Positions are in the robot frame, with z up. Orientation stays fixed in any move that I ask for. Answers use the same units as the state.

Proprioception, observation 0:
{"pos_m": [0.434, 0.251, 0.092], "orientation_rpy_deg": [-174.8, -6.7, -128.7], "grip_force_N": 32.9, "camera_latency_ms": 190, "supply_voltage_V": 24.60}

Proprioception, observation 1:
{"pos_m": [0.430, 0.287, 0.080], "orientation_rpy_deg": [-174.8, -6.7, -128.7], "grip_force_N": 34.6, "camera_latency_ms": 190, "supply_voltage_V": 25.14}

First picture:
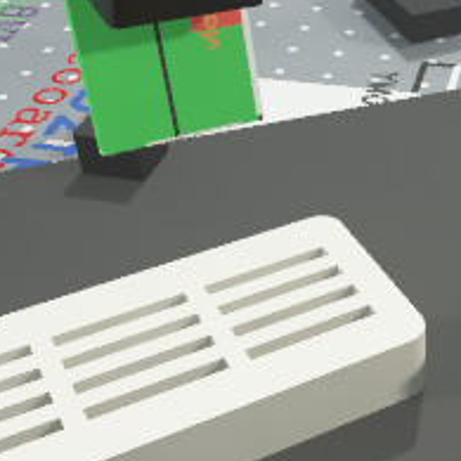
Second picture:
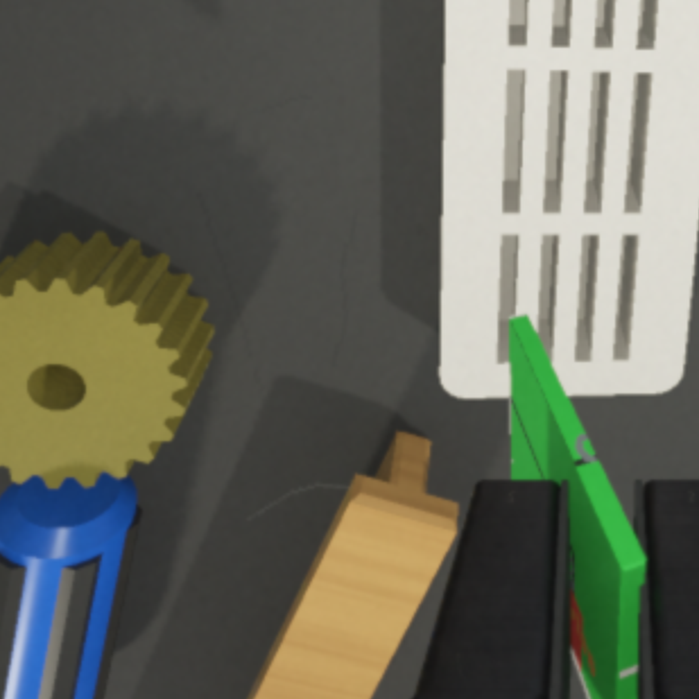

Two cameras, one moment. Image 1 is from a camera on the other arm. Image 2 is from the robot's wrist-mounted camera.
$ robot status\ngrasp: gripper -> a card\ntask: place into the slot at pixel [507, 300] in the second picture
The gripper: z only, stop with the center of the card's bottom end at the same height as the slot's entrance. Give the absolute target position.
[0.430, 0.287, 0.035]
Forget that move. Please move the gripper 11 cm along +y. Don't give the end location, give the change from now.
[0.000, 0.110, 0.000]
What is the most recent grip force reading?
34.6 N
